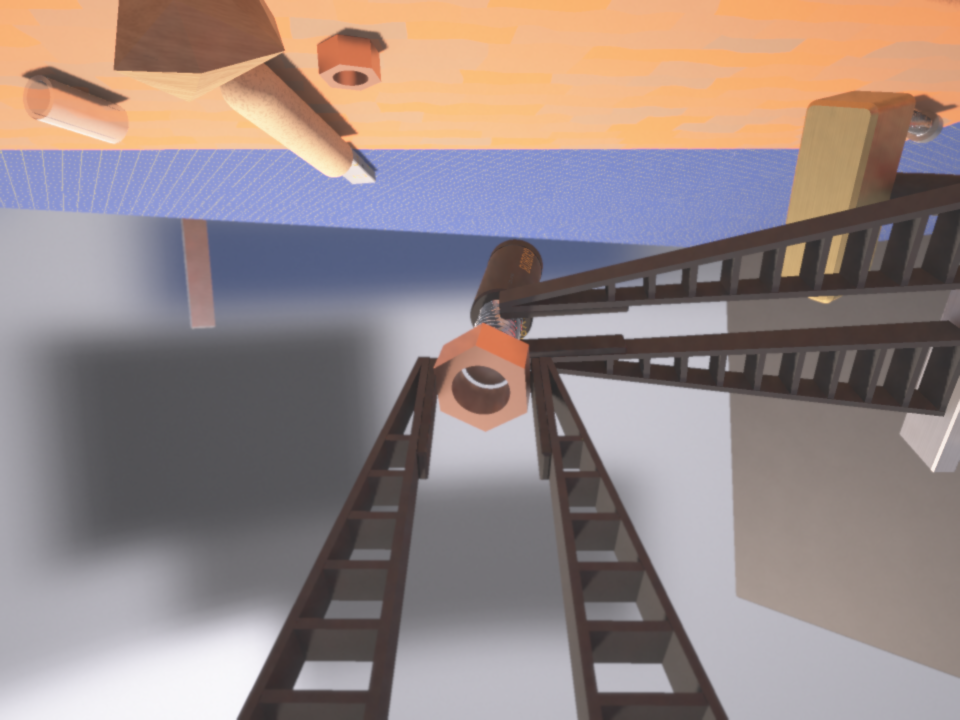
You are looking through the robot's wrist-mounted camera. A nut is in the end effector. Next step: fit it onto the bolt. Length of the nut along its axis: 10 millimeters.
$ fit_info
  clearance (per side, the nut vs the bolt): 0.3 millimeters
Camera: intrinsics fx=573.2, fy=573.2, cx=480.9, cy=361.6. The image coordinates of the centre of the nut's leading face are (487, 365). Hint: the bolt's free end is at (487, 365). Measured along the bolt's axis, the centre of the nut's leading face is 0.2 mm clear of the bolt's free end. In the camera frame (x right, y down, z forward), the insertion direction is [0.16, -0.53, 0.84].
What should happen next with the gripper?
It's lined up and straight, so guide it straight on.
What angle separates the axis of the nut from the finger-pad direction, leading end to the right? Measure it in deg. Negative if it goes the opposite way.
9
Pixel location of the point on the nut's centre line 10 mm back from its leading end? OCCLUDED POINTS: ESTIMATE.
(480, 390)
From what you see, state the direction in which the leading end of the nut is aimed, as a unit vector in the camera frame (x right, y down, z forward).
[0.16, -0.53, 0.84]
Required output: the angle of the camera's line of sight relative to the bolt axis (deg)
33
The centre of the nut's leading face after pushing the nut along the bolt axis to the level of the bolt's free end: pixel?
(487, 364)
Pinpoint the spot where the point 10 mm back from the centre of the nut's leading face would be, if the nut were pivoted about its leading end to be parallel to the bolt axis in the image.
(480, 390)
